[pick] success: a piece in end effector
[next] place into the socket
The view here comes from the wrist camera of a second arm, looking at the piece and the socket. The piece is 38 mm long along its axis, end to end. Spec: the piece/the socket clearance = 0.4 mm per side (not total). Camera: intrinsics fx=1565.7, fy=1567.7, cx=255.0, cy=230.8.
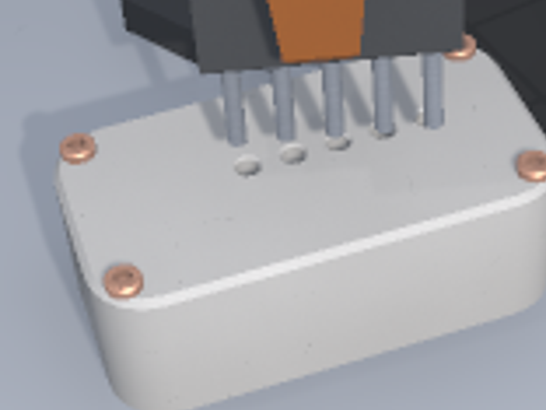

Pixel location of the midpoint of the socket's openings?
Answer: [338, 141]

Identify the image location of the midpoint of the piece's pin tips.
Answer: [335, 132]

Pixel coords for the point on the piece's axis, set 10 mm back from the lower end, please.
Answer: [331, 79]

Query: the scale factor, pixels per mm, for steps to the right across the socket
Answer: 5.9

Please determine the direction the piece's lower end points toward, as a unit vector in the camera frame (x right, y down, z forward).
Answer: [0.09, 0.81, 0.58]

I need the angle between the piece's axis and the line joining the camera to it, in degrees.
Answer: 58.0

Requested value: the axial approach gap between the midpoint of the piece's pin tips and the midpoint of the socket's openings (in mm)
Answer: 7.3

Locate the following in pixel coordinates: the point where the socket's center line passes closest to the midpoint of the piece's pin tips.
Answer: [336, 109]

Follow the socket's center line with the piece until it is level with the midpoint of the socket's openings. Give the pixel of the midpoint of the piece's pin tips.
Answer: [337, 164]

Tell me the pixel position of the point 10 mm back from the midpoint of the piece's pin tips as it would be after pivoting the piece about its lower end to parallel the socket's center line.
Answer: [333, 86]

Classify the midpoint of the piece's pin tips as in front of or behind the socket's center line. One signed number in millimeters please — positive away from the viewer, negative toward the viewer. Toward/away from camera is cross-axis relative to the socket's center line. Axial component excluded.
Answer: -5.7

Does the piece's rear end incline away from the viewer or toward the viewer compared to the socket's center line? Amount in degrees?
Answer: 10.8 degrees away

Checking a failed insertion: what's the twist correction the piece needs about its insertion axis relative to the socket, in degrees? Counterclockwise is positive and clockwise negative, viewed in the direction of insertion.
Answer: 15.2°

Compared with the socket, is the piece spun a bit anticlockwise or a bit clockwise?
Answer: clockwise
